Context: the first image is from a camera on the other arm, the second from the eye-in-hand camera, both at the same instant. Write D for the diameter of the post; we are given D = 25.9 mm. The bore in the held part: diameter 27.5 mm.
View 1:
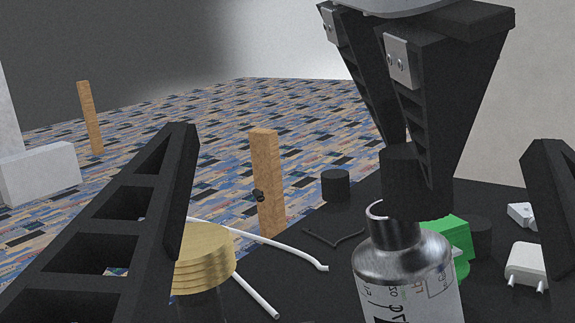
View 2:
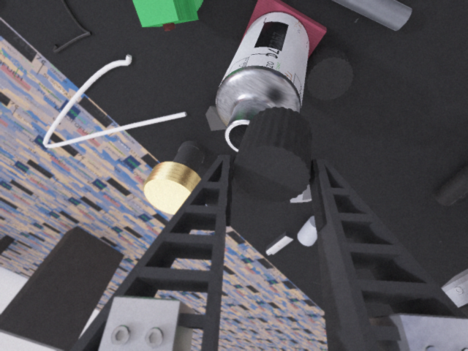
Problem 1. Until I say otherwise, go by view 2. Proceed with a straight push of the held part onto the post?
Not yet. Swing the held part's rear end 7.1 degrees farther from the camera, pivoting on its leading end. Move the held part 15 mm left and 10 mm farther from the camera. Then push it straight on.
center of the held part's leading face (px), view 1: (418, 208)
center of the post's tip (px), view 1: (389, 207)
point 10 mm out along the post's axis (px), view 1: (385, 189)
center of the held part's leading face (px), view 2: (278, 136)
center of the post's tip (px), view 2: (247, 139)
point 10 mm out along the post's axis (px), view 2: (243, 152)
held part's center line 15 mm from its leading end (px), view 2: (274, 154)
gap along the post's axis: 2 mm
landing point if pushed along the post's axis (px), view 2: (278, 133)
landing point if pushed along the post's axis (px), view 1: (418, 212)
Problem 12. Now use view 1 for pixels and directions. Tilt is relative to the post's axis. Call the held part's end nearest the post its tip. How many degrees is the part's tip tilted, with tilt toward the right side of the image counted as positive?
-6.6°
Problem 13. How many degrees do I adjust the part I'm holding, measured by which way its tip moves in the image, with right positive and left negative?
6.6°
